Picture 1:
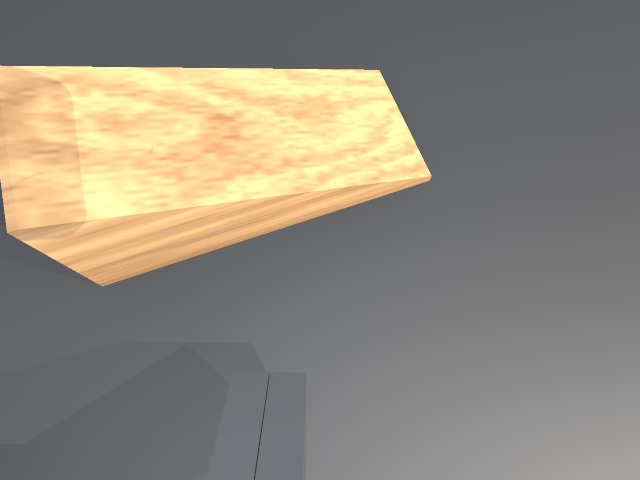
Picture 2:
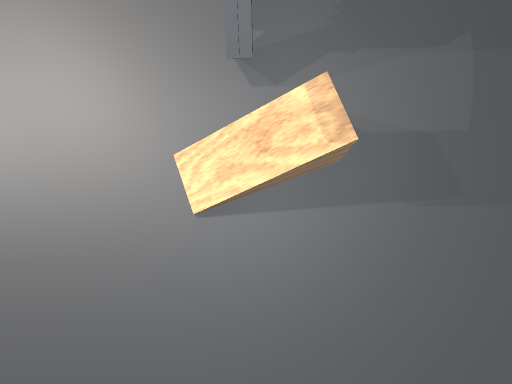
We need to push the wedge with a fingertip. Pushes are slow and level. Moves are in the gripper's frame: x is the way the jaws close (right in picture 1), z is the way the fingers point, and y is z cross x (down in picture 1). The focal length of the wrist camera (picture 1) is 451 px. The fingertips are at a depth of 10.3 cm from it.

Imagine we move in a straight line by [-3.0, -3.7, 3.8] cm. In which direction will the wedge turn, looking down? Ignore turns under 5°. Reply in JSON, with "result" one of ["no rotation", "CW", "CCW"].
{"result": "CW"}
